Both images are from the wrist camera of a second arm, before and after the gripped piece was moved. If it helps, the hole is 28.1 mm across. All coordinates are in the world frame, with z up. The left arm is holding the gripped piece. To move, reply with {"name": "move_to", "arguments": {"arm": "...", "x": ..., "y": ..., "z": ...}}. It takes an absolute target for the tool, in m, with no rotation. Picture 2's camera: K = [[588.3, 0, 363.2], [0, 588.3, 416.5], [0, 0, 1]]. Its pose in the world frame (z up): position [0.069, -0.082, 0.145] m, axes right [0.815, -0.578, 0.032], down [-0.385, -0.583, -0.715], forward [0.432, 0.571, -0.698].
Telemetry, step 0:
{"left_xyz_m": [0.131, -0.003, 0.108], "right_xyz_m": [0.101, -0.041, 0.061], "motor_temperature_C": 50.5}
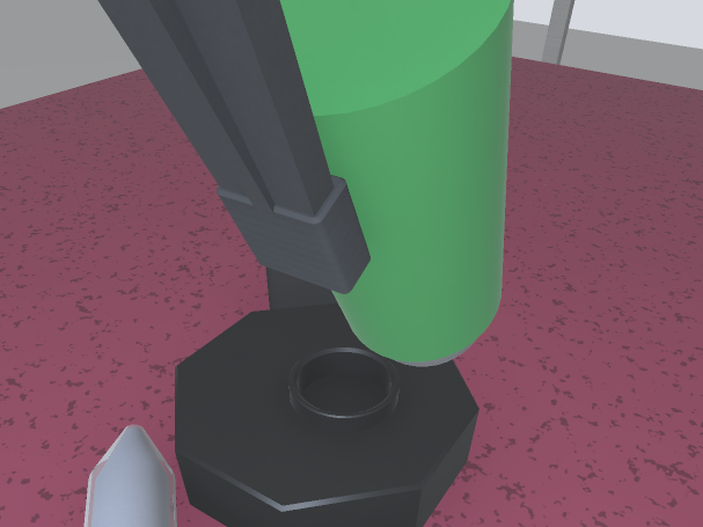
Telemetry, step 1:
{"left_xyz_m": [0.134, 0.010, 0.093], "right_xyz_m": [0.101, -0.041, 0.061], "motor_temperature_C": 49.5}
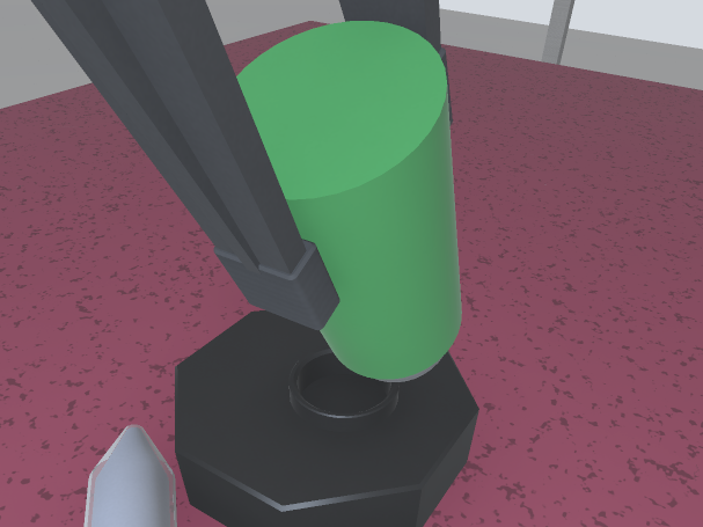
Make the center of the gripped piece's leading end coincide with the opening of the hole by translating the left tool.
{"name": "move_to", "arguments": {"arm": "left", "x": 0.124, "y": 0.021, "z": 0.075}}
